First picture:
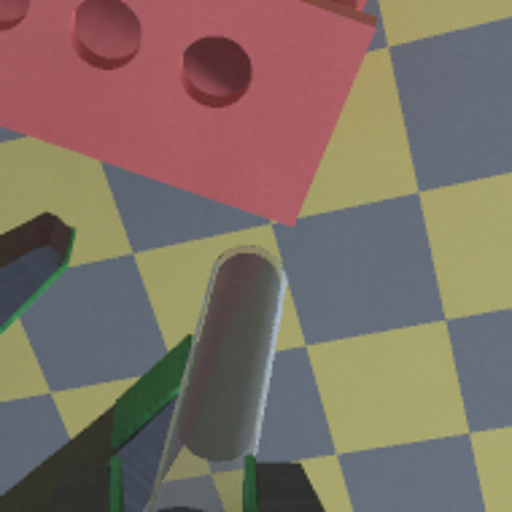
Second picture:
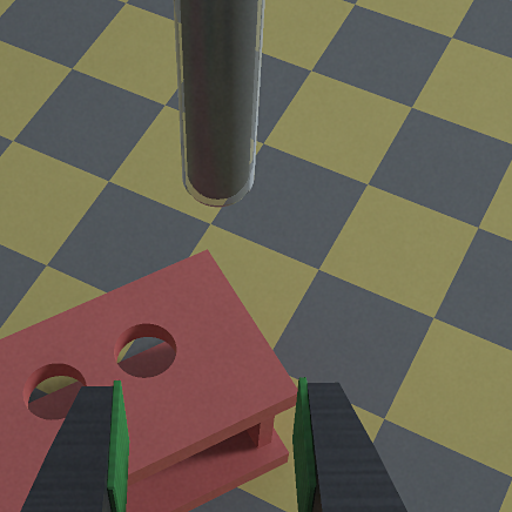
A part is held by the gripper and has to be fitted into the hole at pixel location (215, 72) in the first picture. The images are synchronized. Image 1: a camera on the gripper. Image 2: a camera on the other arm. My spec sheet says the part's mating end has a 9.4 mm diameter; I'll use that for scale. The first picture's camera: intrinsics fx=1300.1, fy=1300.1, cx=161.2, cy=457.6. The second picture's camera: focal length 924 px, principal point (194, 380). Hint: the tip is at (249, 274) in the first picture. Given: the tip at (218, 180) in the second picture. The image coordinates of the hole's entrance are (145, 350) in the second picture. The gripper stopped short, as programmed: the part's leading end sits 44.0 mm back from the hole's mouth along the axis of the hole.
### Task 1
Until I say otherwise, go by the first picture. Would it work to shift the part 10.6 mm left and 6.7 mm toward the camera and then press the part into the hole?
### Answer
Yes. It's already straight, so go ahead.
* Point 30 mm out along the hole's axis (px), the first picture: (190, 158)
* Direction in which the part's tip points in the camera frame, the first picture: [0.17, -0.62, 0.76]
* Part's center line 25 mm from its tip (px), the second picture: (218, 33)
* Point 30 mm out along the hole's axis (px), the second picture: (131, 247)
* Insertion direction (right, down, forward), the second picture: [0.02, 0.47, 0.88]
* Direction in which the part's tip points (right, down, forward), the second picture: [0.02, 0.44, 0.90]
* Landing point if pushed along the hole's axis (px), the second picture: (217, 347)
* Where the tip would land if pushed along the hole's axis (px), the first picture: (275, 130)

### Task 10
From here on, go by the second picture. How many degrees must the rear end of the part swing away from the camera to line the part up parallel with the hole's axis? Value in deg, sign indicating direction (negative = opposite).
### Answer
2
